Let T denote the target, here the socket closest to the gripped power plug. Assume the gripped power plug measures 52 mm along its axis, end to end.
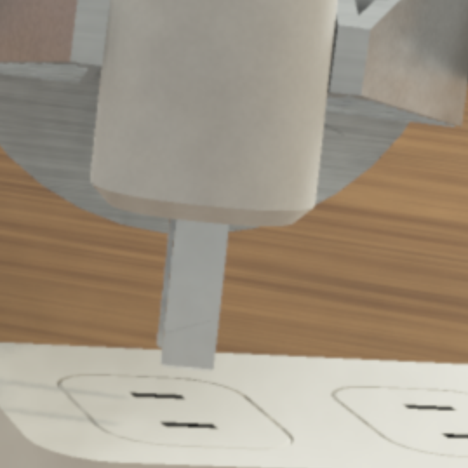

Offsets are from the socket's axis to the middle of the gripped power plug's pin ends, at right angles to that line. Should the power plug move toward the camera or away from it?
away
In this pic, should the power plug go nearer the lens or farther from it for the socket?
Farther
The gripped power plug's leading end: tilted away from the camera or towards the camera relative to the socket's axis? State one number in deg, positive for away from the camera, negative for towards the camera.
-3
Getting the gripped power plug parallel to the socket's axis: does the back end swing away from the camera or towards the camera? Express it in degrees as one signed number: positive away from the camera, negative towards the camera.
-3
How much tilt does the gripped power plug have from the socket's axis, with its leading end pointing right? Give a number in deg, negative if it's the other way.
1
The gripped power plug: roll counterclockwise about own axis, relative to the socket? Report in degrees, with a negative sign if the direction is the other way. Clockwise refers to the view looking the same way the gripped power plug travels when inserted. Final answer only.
-16
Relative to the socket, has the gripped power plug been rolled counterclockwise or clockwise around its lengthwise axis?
clockwise
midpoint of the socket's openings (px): [173, 410]
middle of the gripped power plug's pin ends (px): [184, 359]
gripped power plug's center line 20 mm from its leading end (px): [201, 197]
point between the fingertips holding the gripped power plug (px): [220, 45]
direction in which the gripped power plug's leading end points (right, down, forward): [-0.10, 0.99, 0.11]
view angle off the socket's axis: 75 deg
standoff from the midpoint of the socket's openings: 7.4 mm
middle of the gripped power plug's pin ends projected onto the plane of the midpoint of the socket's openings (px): [176, 417]
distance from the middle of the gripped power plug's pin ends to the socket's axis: 3.2 mm
